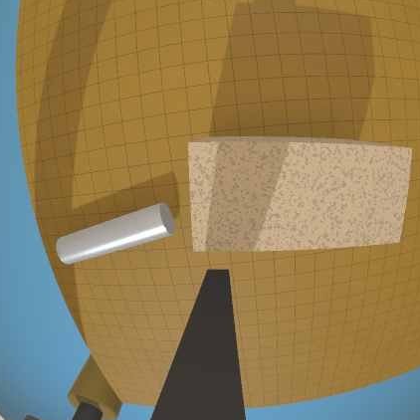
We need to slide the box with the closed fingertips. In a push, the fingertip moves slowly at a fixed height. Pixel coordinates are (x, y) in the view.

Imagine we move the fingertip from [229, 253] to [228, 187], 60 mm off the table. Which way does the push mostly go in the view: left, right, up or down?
up

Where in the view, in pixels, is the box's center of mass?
[290, 180]

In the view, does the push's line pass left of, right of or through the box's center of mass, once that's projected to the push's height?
Left of it

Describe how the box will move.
It slides, and turns clockwise by about 25° (seen from above).
